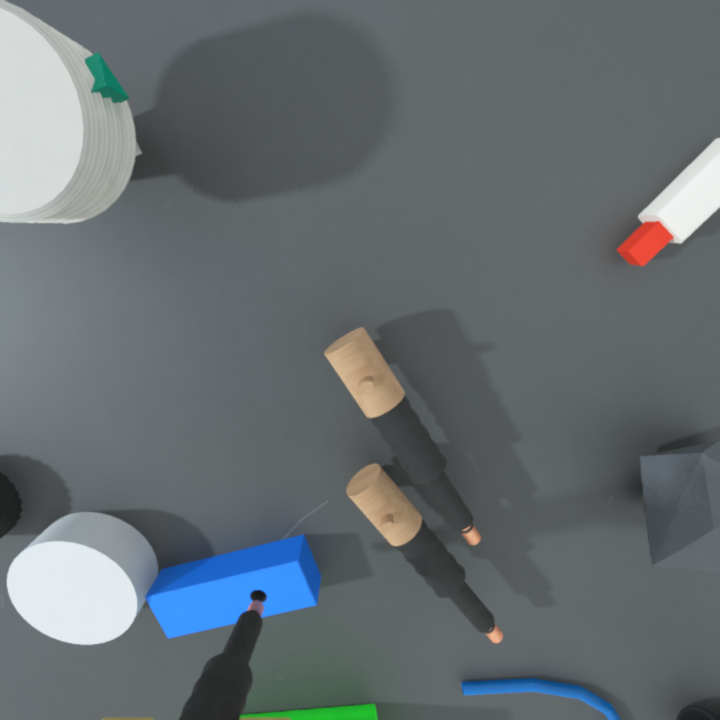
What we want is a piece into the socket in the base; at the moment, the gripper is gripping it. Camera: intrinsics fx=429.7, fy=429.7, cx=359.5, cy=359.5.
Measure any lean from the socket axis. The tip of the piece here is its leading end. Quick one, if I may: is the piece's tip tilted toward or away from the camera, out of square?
Away

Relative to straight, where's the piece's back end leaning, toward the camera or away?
It's leaning toward the camera.

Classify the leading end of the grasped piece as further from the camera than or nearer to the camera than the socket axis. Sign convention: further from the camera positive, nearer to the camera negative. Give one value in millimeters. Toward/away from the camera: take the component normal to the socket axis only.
-7

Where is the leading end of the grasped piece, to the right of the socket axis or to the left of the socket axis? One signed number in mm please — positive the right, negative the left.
0
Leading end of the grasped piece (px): [256, 607]
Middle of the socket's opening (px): [258, 596]
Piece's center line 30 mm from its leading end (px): [220, 694]
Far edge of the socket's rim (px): [256, 602]
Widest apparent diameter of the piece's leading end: 15 px
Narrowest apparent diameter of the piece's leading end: 15 px
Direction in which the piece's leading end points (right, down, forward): [0.00, 0.00, 1.00]
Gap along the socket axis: 10 mm
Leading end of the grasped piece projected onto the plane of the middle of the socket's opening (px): [265, 577]
